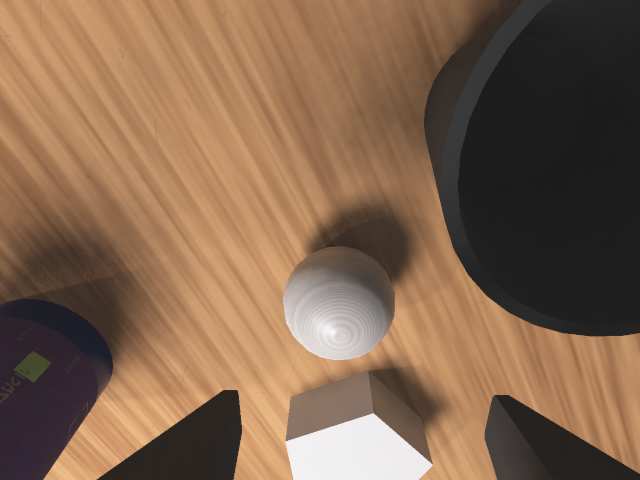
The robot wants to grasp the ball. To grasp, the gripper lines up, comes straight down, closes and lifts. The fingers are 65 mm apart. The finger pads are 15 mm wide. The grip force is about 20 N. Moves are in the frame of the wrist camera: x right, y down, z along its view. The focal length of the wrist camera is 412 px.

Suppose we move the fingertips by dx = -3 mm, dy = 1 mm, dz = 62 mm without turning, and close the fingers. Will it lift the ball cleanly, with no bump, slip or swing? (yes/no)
no
